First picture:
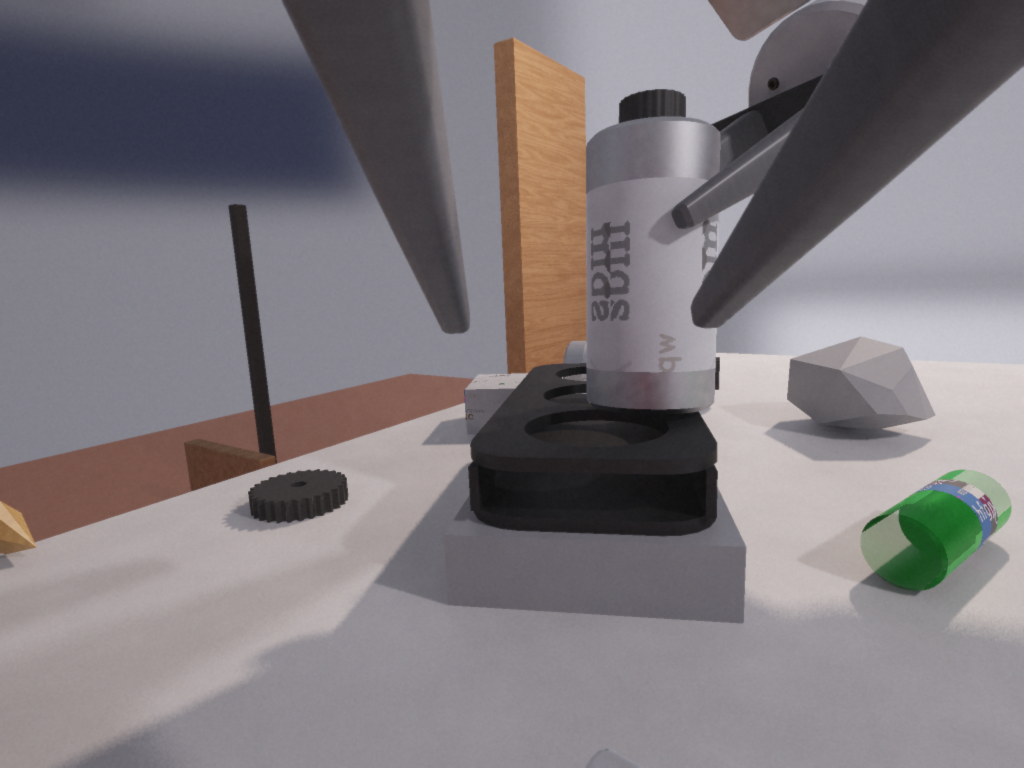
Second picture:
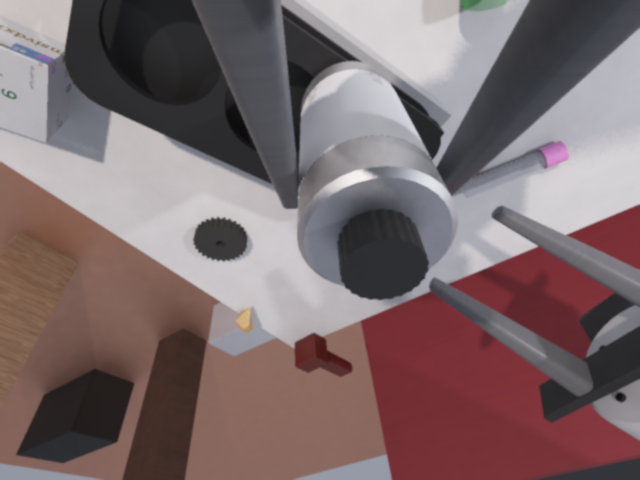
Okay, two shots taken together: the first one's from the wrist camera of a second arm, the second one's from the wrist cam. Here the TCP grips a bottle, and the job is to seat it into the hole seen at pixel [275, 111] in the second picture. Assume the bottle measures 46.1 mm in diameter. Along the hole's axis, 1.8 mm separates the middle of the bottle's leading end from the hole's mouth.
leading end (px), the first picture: (649, 405)
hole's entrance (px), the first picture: (599, 393)
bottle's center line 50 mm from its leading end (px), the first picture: (650, 269)
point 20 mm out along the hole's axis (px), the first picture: (598, 347)
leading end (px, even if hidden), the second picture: (348, 111)
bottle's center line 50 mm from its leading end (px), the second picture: (359, 161)
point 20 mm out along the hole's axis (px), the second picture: (275, 131)
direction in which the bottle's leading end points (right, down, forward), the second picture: [-0.03, -0.66, 0.75]
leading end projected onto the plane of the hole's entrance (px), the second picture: (347, 109)
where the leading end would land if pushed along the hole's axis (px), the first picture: (648, 409)
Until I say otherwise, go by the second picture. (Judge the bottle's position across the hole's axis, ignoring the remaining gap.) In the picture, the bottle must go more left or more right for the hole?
More left
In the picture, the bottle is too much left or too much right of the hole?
Too much right
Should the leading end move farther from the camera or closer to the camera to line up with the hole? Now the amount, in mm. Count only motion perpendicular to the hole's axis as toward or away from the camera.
closer, 5 mm
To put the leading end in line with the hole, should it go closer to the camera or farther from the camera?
closer
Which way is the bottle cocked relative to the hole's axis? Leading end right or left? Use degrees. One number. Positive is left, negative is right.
-3.0
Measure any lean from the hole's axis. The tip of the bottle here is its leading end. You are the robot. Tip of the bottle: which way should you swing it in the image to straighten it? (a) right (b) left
b
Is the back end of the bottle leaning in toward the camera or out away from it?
toward
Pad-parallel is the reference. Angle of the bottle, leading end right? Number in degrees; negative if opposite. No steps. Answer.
0.0
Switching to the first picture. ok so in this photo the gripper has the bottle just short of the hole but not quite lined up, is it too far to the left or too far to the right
too far to the right
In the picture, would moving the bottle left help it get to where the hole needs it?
Yes
